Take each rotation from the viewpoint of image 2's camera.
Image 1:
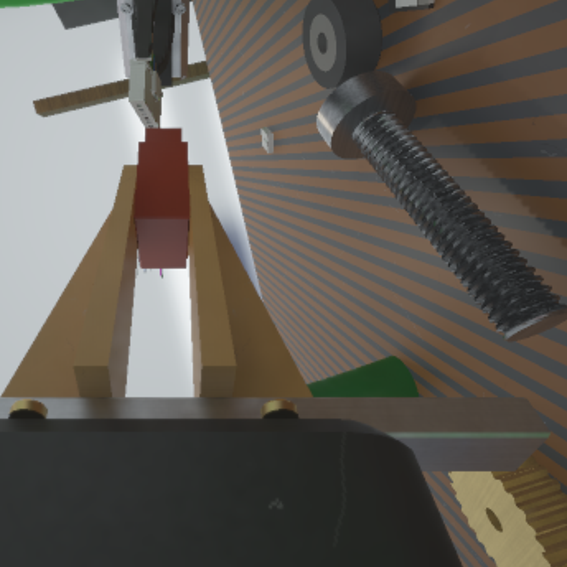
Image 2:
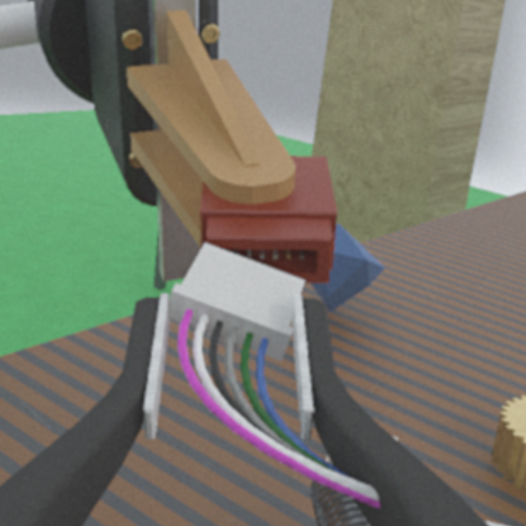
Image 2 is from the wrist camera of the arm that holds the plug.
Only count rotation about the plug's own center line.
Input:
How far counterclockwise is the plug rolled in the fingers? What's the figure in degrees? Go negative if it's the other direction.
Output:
-14
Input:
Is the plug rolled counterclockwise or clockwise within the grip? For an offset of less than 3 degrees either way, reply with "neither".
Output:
Clockwise
